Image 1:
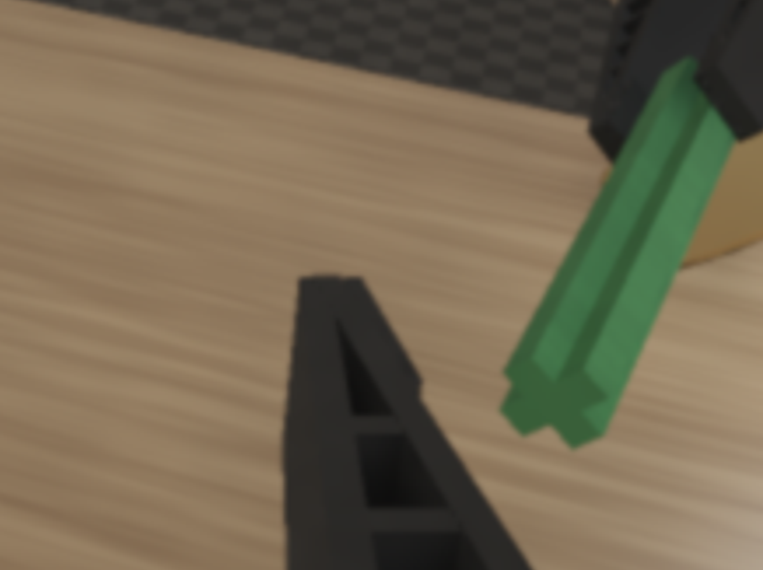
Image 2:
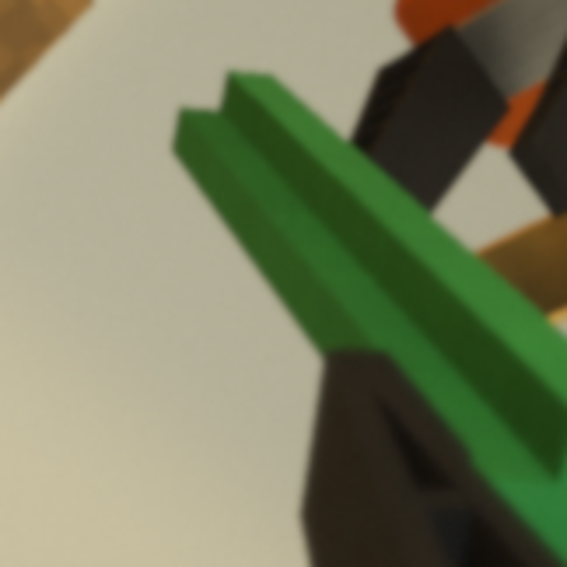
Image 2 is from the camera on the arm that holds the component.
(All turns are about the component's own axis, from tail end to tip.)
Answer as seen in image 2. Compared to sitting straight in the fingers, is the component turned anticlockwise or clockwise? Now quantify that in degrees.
5.0° clockwise

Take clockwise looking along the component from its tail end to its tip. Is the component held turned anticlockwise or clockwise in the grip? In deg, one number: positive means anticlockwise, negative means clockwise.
-5.0

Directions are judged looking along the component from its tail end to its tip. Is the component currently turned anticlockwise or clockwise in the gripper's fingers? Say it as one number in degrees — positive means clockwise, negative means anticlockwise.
5.0

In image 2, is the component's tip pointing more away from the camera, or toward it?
Away

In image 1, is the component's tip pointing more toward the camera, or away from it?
Toward
